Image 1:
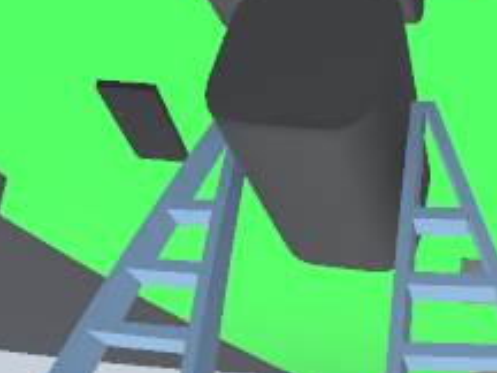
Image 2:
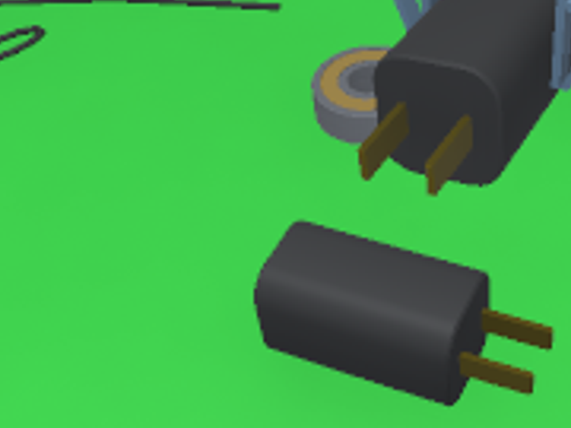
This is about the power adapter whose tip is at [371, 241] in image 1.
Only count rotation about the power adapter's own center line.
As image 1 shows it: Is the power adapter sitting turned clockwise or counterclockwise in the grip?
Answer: clockwise

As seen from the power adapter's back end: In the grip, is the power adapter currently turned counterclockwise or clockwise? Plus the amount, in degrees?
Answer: clockwise, 5 degrees

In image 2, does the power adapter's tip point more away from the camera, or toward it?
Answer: toward

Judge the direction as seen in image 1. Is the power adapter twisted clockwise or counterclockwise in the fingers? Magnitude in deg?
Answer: clockwise, 5 degrees

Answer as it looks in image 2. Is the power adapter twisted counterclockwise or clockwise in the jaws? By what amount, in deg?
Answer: counterclockwise, 5 degrees
